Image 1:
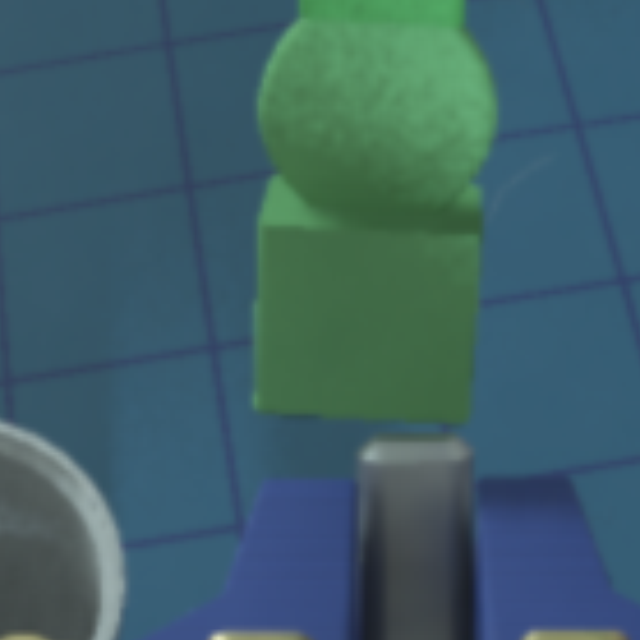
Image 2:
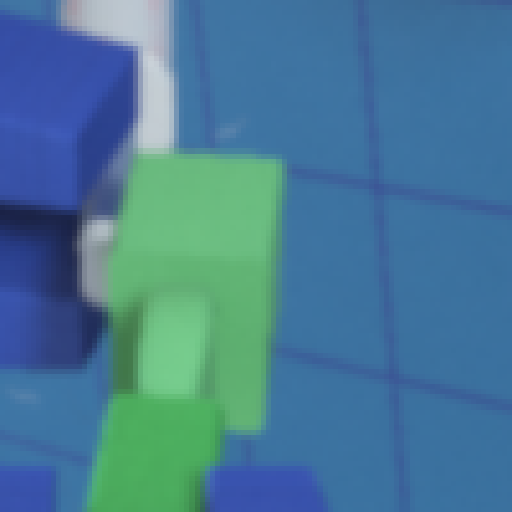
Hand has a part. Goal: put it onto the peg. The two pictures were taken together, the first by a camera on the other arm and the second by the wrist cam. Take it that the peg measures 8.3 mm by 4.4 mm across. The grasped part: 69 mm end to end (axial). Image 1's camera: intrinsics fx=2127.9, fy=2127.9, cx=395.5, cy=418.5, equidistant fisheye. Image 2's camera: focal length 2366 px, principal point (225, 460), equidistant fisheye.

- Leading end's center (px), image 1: (364, 389)
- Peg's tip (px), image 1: (415, 437)
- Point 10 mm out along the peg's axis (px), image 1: (413, 298)
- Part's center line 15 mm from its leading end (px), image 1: (373, 195)
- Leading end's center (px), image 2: (207, 237)
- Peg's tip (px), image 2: (108, 271)
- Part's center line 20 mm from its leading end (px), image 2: (179, 388)
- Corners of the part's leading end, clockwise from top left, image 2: (133, 147), (285, 157), (277, 324), (132, 313)
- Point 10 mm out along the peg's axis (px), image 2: (106, 337)
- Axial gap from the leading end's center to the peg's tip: 1.2 mm
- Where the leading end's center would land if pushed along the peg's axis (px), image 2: (206, 229)
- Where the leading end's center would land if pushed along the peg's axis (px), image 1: (365, 405)
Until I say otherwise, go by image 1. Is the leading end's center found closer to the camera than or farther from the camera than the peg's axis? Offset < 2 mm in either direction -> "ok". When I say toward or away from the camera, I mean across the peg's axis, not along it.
Farther
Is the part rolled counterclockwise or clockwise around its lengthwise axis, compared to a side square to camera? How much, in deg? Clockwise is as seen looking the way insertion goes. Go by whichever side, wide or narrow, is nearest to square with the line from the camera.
1 degree clockwise
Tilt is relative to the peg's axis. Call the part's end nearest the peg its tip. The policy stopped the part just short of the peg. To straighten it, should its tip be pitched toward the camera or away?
Its tip should be pitched toward the camera.
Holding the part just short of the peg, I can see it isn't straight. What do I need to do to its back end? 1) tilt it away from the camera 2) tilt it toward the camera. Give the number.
1
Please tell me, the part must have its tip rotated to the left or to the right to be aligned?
To the right.
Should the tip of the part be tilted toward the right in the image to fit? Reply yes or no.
yes
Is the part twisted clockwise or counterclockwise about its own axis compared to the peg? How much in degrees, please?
2 degrees clockwise
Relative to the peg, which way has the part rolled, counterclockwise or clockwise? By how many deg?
2 degrees clockwise
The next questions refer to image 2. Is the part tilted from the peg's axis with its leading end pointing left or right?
Right
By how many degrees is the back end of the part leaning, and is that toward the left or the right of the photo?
7°, toward the left.
